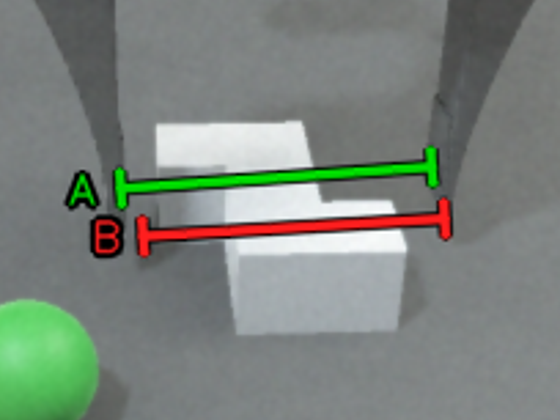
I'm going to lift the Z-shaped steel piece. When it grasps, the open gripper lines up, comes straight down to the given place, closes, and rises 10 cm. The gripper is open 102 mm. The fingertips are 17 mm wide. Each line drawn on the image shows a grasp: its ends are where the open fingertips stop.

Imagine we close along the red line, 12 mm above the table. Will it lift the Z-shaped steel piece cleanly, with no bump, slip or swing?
Yes
